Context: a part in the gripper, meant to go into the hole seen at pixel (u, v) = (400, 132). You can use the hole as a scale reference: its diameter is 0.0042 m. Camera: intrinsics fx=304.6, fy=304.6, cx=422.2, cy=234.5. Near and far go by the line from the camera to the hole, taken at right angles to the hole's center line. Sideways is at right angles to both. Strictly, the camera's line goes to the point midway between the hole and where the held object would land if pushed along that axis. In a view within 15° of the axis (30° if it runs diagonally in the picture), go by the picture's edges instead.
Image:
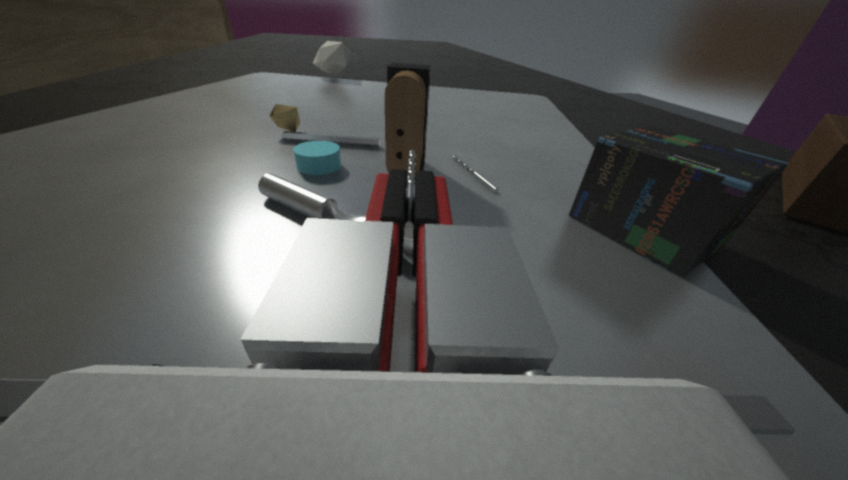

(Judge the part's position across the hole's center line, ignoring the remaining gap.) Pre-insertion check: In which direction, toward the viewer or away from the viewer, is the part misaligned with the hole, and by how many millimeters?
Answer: Toward the viewer, 4.4 mm
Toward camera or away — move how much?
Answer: 4.4 mm away from the camera.
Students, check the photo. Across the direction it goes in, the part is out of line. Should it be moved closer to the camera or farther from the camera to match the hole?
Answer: Farther
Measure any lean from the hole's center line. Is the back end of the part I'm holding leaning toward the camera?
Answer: No.
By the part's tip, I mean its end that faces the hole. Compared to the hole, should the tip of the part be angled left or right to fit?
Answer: Right.
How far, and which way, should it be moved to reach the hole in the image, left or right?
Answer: 9.2 mm left
